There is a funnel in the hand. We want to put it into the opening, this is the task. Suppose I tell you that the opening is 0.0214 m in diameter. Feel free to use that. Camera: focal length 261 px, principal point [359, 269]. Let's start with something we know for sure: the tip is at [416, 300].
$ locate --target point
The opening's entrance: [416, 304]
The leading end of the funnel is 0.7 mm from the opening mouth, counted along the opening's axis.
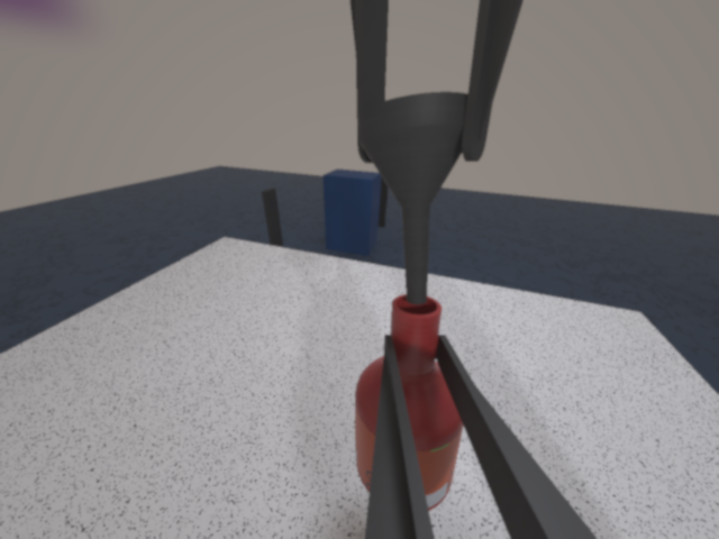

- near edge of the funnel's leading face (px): [416, 304]
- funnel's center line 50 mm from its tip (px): [415, 204]
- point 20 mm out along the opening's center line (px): [419, 268]
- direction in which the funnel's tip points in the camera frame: [0.07, 0.95, 0.30]
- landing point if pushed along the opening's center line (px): [416, 301]
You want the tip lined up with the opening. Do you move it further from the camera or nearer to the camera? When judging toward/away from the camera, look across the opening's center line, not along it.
nearer
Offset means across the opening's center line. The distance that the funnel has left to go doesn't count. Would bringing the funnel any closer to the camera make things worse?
No
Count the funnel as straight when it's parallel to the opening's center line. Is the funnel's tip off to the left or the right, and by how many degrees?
The right, 5°
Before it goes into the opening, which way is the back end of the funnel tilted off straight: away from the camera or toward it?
The back end is tilted 3° away from the camera.
